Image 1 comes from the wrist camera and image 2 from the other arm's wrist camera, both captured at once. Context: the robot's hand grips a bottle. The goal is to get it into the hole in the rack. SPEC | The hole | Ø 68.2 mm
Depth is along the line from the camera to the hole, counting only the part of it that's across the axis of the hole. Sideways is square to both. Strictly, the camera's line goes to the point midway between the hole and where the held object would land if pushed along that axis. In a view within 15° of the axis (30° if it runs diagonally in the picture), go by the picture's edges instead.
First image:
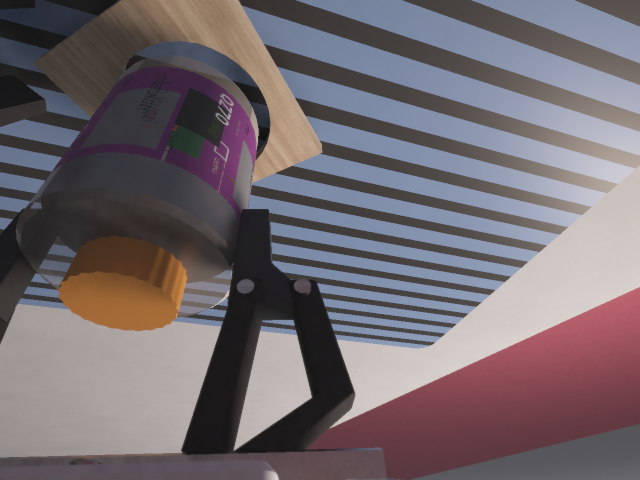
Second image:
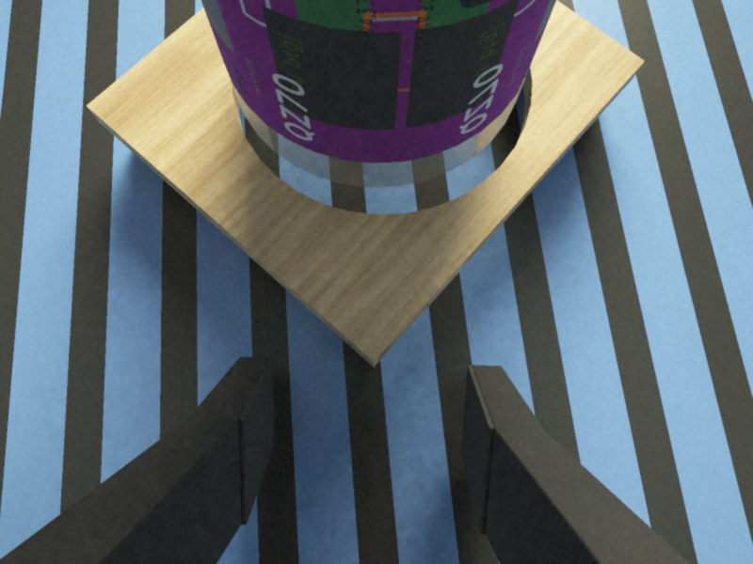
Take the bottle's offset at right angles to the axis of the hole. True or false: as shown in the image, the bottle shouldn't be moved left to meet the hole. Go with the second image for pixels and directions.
True
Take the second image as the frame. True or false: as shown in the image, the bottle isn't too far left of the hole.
False
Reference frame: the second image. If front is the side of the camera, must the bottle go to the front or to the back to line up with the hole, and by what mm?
To the back, 2 mm.
